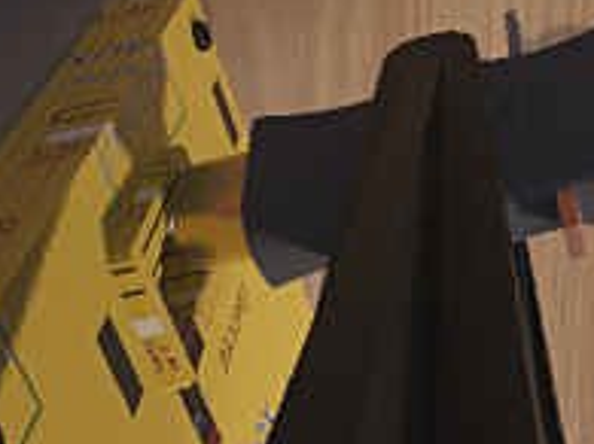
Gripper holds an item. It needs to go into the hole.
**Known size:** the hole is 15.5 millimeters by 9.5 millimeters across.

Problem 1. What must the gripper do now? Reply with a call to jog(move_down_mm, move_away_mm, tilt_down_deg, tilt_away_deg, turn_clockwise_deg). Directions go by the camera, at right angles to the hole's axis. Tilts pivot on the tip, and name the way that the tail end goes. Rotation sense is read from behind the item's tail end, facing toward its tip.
jog(4.4, -1.7, 1, 2, 16)

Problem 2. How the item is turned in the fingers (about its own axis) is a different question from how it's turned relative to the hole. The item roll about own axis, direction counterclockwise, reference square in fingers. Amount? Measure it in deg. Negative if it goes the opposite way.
16
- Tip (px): x=191, y=217
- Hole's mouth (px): x=186, y=258
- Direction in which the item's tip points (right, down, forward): [-0.96, 0.23, 0.15]
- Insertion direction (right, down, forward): [-0.97, 0.21, 0.11]
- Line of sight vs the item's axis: 68 degrees

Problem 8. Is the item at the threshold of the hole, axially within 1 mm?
Yes
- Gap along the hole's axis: 1 mm
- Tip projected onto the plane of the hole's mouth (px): x=184, y=218
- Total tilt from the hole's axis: 3 degrees
